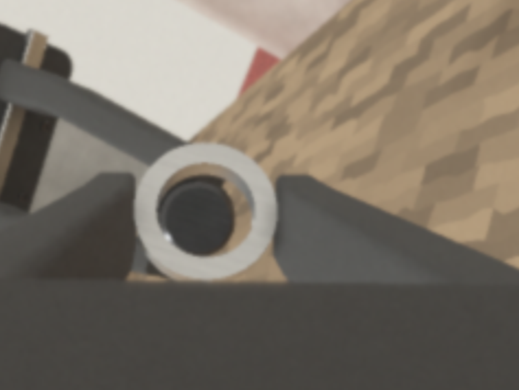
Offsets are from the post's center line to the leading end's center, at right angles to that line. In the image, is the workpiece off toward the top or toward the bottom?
Top
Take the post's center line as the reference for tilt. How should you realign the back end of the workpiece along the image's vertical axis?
Tilt it down
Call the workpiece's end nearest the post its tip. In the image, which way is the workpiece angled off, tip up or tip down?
Tip down
